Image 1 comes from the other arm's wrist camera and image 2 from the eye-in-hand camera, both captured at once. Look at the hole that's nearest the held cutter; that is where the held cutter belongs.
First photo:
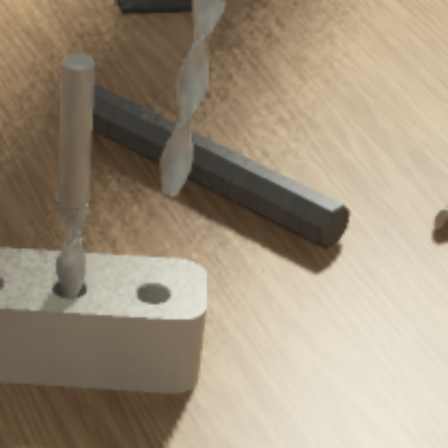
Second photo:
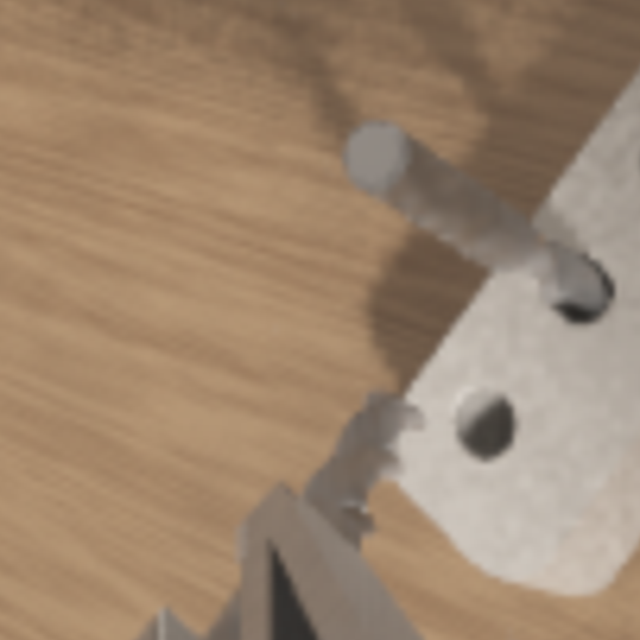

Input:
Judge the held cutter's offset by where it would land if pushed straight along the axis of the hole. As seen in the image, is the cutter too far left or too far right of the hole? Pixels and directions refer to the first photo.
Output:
Too far right
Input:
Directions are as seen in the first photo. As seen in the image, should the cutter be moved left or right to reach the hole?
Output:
Left
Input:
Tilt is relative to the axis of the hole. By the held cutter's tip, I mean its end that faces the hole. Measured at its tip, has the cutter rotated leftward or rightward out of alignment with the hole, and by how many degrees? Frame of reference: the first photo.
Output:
Leftward, 7°
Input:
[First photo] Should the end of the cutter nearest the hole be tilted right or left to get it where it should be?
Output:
right
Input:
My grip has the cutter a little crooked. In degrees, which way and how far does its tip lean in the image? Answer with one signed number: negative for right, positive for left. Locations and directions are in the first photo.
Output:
7°
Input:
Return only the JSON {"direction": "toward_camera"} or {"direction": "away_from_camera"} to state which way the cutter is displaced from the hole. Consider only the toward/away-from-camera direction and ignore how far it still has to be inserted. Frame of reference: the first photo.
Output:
{"direction": "away_from_camera"}
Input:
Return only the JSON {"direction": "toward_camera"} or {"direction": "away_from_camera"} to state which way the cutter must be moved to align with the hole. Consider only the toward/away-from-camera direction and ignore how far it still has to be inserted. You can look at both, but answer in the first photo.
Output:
{"direction": "toward_camera"}
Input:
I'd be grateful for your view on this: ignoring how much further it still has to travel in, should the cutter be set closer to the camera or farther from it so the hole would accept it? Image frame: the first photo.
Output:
closer
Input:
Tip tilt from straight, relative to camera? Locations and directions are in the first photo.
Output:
26° toward the camera.
